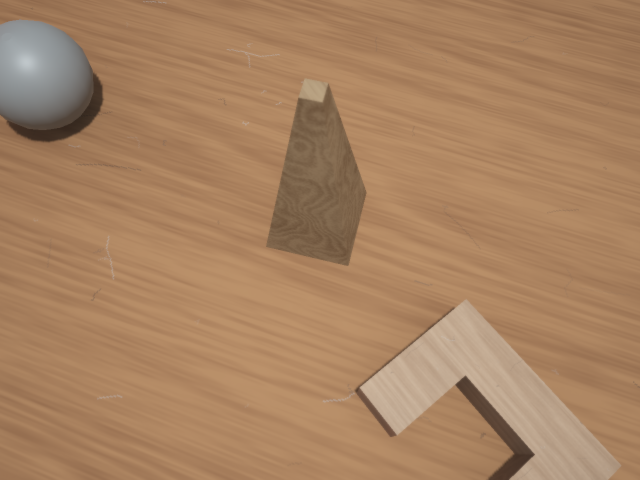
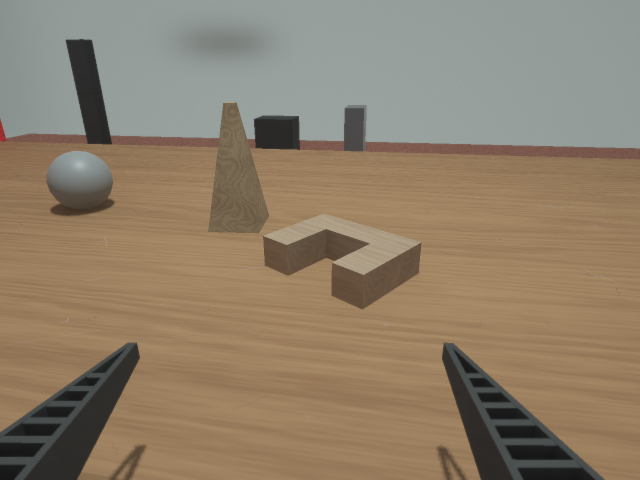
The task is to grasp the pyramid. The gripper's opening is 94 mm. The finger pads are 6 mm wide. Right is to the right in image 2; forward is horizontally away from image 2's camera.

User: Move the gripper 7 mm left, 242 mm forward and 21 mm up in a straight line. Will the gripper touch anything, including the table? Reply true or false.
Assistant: true
